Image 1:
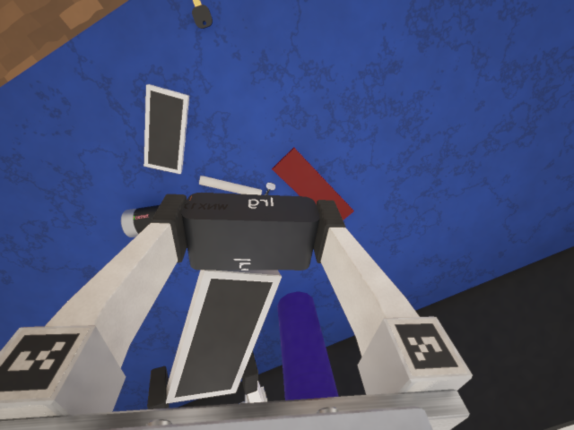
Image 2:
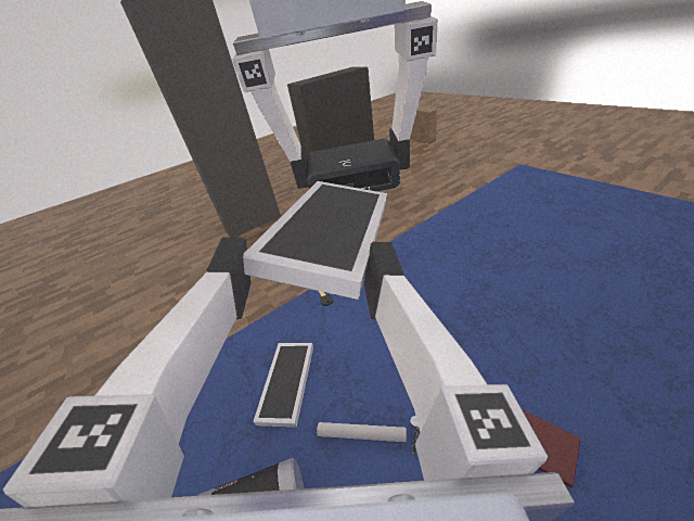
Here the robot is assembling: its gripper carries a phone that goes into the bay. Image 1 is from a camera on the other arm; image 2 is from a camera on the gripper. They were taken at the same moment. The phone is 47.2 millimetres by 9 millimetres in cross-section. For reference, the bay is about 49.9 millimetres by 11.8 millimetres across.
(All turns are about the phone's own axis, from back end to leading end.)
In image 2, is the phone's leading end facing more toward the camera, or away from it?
Away
